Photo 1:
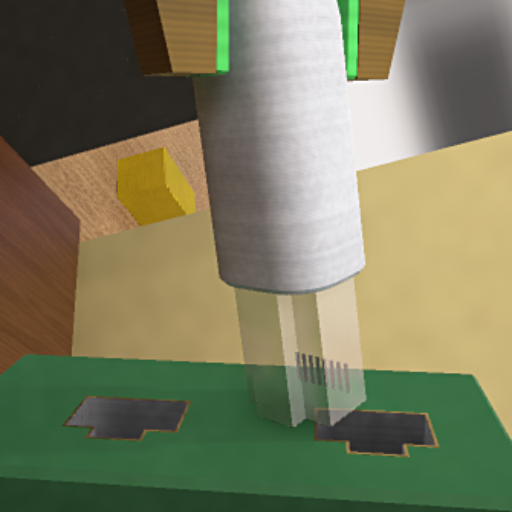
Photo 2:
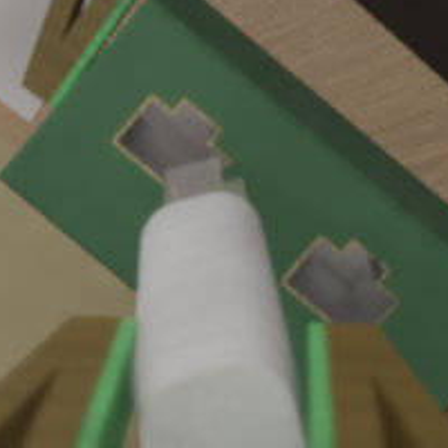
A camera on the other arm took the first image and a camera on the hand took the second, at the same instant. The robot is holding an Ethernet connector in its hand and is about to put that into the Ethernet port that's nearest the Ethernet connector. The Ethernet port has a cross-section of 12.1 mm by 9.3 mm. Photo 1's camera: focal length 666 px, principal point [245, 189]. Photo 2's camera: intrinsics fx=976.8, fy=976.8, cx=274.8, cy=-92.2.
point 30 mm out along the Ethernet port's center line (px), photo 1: [380, 149]
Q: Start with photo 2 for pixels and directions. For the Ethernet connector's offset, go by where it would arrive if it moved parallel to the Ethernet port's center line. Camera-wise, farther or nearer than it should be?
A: Farther
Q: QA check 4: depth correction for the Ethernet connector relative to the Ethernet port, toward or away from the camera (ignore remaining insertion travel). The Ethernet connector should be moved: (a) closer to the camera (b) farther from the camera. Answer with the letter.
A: a
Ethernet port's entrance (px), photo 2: [171, 151]
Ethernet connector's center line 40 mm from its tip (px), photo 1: [264, 43]
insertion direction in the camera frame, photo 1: [0.00, 0.99, 0.12]
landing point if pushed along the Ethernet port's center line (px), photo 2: [203, 204]
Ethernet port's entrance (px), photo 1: [373, 426]
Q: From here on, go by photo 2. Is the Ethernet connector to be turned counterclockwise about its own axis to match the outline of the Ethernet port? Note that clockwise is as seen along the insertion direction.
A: yes
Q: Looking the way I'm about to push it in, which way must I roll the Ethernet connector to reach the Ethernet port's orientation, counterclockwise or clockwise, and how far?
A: Counterclockwise, 37°.
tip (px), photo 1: [306, 402]
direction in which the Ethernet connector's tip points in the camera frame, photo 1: [0.12, 0.98, 0.15]
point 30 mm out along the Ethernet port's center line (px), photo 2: [133, 244]
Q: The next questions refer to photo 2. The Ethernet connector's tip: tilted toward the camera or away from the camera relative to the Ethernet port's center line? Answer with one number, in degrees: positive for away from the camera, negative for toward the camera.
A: 0
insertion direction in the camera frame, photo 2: [0.01, -0.04, 1.00]
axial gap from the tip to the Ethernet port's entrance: 1.2 mm
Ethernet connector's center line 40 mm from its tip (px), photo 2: [220, 396]
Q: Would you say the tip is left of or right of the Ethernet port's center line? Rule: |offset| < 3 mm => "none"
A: right
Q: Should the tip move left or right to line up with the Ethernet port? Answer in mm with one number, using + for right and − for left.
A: -5.7
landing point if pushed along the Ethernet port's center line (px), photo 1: [306, 412]
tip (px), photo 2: [202, 207]
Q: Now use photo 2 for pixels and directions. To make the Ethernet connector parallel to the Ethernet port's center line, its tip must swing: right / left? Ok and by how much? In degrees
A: right, 7 degrees
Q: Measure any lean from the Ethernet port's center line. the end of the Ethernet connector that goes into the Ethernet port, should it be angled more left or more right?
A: right
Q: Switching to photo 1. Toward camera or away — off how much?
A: 2.3 mm away from the camera.
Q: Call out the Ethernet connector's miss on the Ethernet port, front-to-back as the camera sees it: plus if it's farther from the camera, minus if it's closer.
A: +2.3 mm
